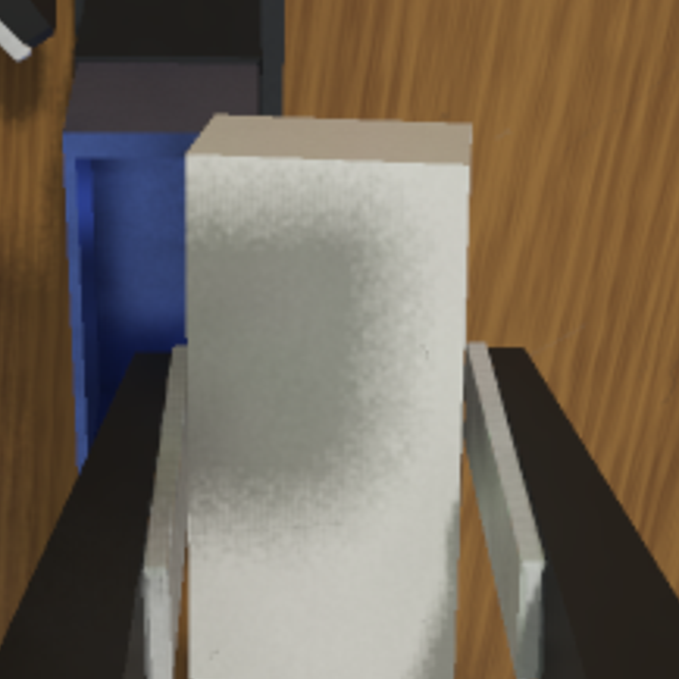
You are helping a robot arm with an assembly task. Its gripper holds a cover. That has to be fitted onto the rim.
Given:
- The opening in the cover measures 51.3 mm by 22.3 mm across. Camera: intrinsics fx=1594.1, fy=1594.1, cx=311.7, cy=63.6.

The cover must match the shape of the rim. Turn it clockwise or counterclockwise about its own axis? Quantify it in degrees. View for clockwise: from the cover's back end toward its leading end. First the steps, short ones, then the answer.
Across its leading end, its midline runs from (216, 362) to (464, 375)
Matched to the rim, that would run from (216, 359) to (464, 379)
So it's rolled about 2° counterclockwise
Answer: Clockwise, 2°
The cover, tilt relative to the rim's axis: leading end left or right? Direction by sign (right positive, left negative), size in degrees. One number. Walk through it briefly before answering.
Leading end at (339, 369)
10 mm back along its center line: (330, 407)
If it were straight, that would be at (345, 427)
The difference has a component of 15.2 px left
At about 9.73 px/mm, that's 15.2 / 9.73 = 1.6 mm
Its back end leans asin(1.6 / 10) = 9° that way, so its leading end points right
Answer: +9
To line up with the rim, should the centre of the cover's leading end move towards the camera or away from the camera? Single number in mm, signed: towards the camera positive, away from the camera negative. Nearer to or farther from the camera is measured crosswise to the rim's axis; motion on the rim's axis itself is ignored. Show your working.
Leading end at (339, 369), rim at (163, 326)
Gap along the axis ≈ 11.2 mm
Pushed straight on, it lands at (334, 310)
Its miss has a component of 13.3 px towards the camera
Scale that way ≈ 7.27 px/mm
Offset = 13.3 / 7.27 = 1.8 mm
Answer: -1.8
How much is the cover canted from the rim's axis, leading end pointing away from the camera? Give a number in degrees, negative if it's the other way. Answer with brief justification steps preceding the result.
If it were straight, the cover would be seen about 36° from end-on
It's seen about 23° from end-on
Its back end leans 36 - 23 = 13° towards the camera, so its leading end points away from the camera
Answer: +13
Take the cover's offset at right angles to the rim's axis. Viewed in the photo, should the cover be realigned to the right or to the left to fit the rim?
Left
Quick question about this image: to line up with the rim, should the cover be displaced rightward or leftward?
It should be displaced leftward.
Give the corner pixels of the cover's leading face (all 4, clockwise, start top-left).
(215, 113), (472, 123), (457, 612), (217, 595)
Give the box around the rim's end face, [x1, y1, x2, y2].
[62, 133, 258, 498]
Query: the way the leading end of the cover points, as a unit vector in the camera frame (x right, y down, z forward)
[0.11, -0.20, 0.97]
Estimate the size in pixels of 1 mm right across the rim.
8.7
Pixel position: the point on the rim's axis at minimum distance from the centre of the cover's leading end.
(159, 386)
